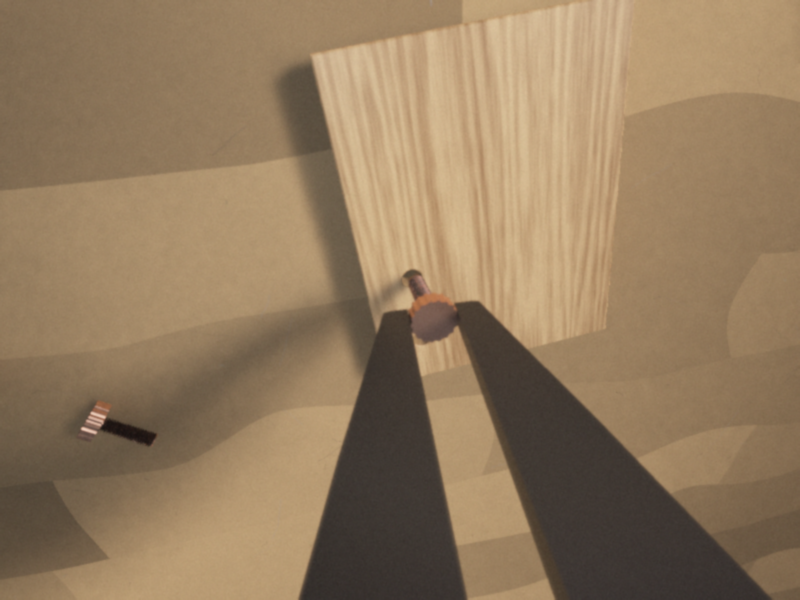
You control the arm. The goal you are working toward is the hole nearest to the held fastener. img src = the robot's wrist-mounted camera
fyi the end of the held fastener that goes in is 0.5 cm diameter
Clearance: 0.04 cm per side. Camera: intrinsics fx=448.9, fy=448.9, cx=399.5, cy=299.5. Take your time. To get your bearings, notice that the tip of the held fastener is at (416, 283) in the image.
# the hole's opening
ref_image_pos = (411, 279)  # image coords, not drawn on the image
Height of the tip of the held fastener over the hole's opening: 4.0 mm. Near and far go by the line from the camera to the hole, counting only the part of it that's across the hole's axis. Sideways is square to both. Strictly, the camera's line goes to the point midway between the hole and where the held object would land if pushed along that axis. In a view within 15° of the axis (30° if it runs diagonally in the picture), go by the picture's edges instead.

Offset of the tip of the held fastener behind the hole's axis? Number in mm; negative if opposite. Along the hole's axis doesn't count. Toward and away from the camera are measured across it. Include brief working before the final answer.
Leading end at (416, 283), hole at (411, 279)
Gap along the axis ≈ 4.0 mm
Pushed straight in, it lands at (413, 276)
Its miss has a component of 1.4 px toward the viewer
Scale that way ≈ 3.02 px/mm
Offset = 1.4 / 3.02 = 0.5 mm
Answer: -0.5
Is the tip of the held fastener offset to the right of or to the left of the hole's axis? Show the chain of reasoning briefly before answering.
Leading end at (416, 283), hole at (411, 279)
Gap along the axis ≈ 4.0 mm
Pushed straight in, it lands at (413, 276)
Its miss has a component of 2.3 px to the right
Scale that way ≈ 3.48 px/mm
Offset = 2.3 / 3.48 = 0.7 mm
Answer: Right
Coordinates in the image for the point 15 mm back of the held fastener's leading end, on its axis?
(429, 310)
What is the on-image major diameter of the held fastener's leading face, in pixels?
17
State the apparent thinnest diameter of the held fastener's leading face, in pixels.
15
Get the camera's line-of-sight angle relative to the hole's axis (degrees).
30
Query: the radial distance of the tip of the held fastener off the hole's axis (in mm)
0.8
